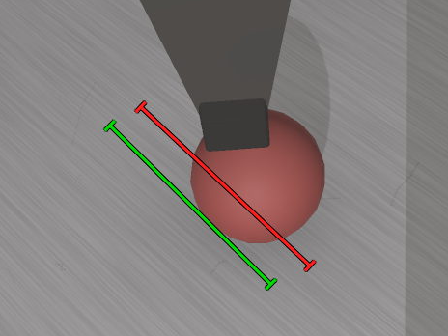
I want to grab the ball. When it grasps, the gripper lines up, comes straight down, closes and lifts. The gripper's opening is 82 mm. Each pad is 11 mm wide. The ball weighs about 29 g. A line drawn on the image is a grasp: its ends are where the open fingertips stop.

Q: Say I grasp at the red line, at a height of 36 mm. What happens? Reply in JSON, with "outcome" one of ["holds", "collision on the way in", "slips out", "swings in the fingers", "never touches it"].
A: {"outcome": "slips out"}
